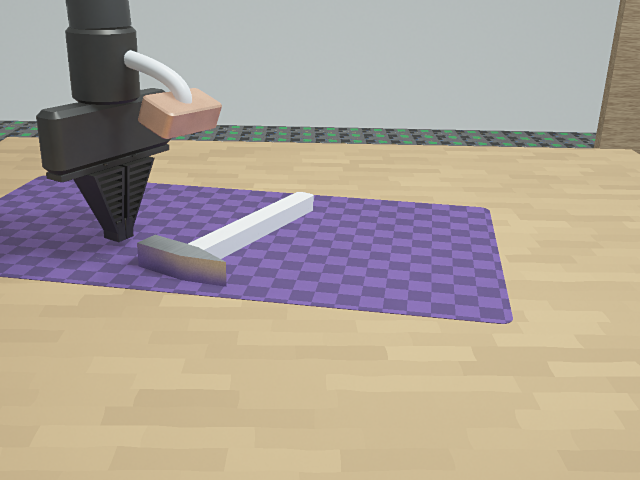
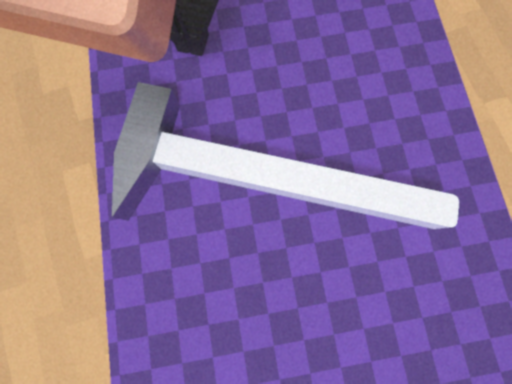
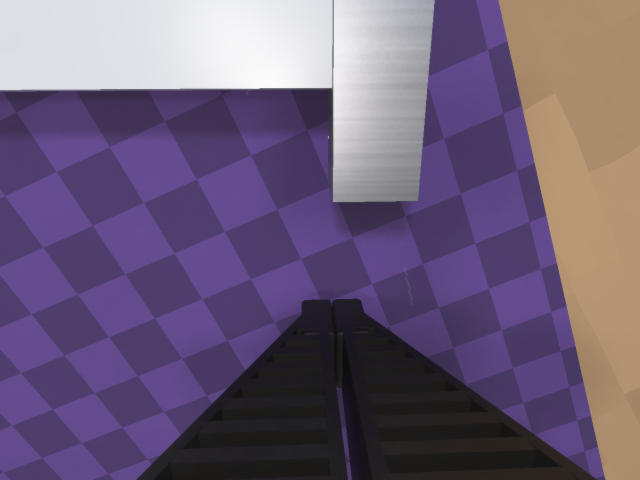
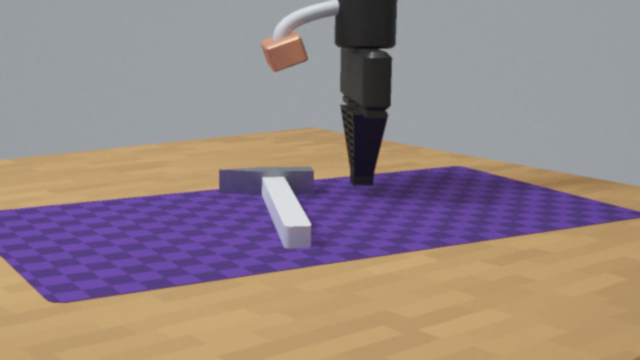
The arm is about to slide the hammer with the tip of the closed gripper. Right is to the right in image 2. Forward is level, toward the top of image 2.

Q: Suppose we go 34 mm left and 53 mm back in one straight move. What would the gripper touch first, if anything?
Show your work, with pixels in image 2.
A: Path of the gripper's tip: [193, 42] to [141, 109]
Height above the table: 10 mm to 10 mm
After 39 mm, a finger hits the hammer at [159, 87].
Answer: The hammer
